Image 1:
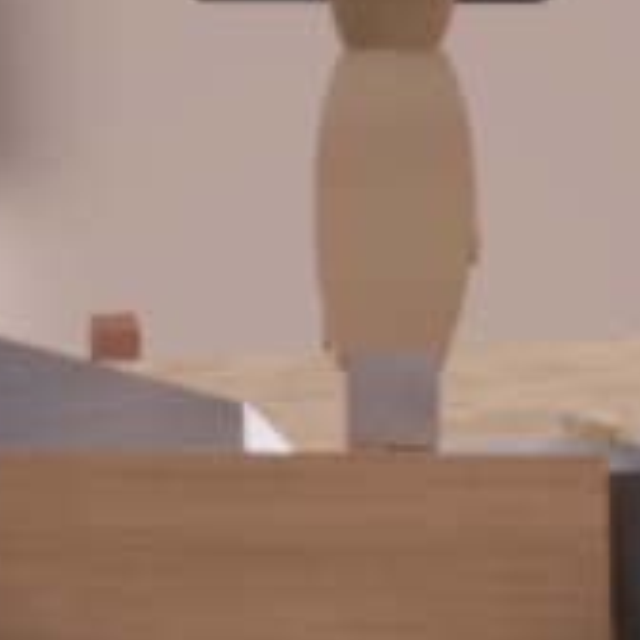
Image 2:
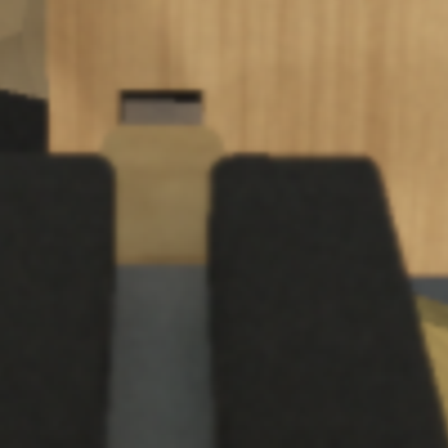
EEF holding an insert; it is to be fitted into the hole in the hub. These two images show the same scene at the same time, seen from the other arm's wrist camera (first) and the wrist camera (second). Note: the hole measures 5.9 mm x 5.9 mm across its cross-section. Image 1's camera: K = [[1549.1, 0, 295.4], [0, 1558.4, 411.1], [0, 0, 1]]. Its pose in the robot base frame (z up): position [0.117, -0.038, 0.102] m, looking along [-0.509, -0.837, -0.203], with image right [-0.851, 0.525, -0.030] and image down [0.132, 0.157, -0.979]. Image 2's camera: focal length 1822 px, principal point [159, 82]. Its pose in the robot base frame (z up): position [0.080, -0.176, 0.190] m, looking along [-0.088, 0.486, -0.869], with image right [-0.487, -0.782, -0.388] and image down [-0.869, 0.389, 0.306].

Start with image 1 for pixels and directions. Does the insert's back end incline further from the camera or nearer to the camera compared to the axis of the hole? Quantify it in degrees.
0°
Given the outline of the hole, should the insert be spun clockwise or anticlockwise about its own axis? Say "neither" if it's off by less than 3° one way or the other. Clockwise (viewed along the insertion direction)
neither
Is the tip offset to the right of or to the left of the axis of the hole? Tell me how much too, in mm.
Right, 0.1 mm
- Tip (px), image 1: [391, 454]
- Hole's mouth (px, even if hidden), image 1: [389, 472]
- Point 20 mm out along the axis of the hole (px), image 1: [390, 152]
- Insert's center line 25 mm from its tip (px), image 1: [392, 59]
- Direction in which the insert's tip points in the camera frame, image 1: [-0.01, 0.98, -0.19]
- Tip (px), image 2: [162, 136]
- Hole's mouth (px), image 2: [161, 128]
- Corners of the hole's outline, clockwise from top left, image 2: [119, 89], [203, 90], [202, 166], [119, 166]
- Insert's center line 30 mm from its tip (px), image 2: [160, 353]
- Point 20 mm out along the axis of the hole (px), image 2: [160, 258]
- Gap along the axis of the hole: 1.1 mm
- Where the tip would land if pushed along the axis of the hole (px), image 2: [162, 130]
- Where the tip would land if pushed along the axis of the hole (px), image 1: [391, 473]
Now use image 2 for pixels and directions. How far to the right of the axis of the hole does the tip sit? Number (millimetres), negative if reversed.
0.1
